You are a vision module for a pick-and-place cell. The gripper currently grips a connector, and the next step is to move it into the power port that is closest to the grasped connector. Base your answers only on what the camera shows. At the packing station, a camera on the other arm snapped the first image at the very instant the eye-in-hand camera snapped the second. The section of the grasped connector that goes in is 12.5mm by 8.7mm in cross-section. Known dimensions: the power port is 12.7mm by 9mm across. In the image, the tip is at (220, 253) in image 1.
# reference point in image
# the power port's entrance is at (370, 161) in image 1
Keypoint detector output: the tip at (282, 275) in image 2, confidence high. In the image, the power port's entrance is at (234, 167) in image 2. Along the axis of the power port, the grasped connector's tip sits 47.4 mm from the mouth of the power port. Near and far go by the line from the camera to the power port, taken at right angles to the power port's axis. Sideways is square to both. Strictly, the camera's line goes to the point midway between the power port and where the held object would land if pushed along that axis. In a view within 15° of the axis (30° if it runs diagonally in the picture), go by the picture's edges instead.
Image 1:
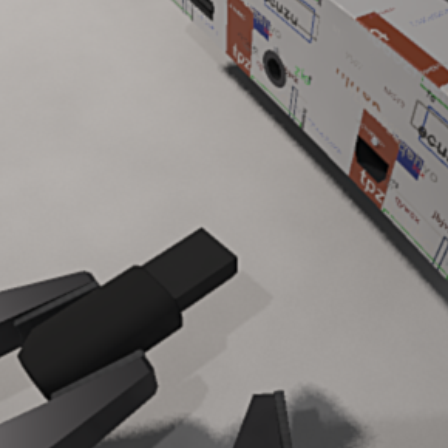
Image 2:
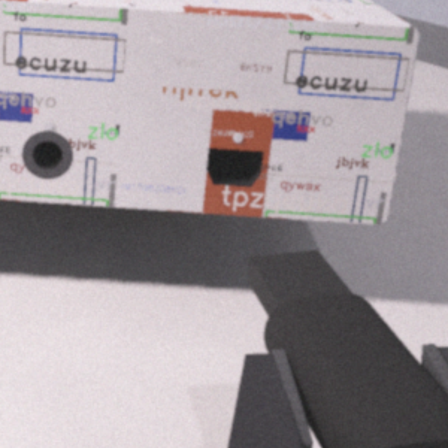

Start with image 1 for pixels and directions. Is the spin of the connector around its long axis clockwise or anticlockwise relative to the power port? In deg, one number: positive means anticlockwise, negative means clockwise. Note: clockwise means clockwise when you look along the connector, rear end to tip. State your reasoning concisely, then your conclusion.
Across its tip, its midline runs from (203, 239) to (238, 269)
Matched to the power port, that would run from (203, 237) to (238, 271)
So it's rolled about 7° anticlockwise
Answer: 7
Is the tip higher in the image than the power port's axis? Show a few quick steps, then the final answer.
Tip at (220, 253), power port at (370, 161)
Gap along the axis ≈ 47.4 mm
Pushed straight in, it lands at (376, 175)
Its miss has a component of 15.3 px toward the bottom of the picture
Scale that way ≈ 3.89 px/mm
Offset = 15.3 / 3.89 = 3.9 mm
Answer: no
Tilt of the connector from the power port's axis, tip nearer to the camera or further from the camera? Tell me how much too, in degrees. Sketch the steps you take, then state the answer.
If it were straight, the connector would be seen about 71° from end-on
It's seen about 66° from end-on
Its rear end leans 71 - 66 = 5° nearer to the camera, so its tip points further from the camera
Answer: further, 5°
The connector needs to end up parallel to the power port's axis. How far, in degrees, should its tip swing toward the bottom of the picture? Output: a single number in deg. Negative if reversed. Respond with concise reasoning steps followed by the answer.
Tip at (220, 253)
50 mm back along its center line: (36, 375)
If it were straight, that would be at (21, 351)
The difference has a component of 28.2 px toward the bottom of the picture
At about 4.76 px/mm, that's 28.2 / 4.76 = 5.9 mm
Its rear end leans asin(5.9 / 50) = 7° that way, so its tip points toward the top of the picture
Answer: 7
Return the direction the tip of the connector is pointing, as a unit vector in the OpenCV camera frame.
[0.77, -0.48, 0.42]
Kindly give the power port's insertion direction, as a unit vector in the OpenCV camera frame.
[0.86, -0.40, 0.33]
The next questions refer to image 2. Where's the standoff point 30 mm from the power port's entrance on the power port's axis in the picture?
(252, 221)
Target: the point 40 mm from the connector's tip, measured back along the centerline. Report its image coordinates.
(377, 413)
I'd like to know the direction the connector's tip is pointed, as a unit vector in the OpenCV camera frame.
[-0.13, -0.29, 0.95]
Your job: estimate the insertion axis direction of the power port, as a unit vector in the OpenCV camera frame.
[0.02, -0.29, 0.96]
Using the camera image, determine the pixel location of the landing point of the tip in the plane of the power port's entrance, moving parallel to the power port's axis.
(247, 178)
